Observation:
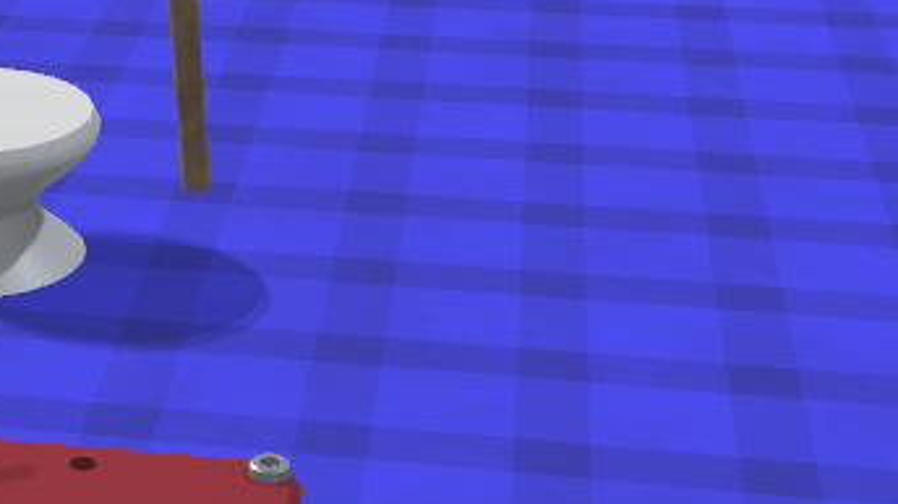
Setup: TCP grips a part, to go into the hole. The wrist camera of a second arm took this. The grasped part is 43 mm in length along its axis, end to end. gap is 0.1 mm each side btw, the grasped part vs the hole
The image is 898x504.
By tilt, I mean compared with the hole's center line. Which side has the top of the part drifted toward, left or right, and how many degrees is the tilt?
Left, 7°
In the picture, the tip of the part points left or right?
right
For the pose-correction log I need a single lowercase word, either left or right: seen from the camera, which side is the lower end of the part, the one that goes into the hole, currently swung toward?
right
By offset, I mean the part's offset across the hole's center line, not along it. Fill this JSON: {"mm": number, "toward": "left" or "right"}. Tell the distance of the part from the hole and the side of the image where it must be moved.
{"mm": 16.2, "toward": "left"}
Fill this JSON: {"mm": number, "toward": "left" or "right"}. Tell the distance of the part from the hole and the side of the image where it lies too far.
{"mm": 16.2, "toward": "right"}
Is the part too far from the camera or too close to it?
Too far from the camera, by 14.6 mm.
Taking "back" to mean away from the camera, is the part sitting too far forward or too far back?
too far back
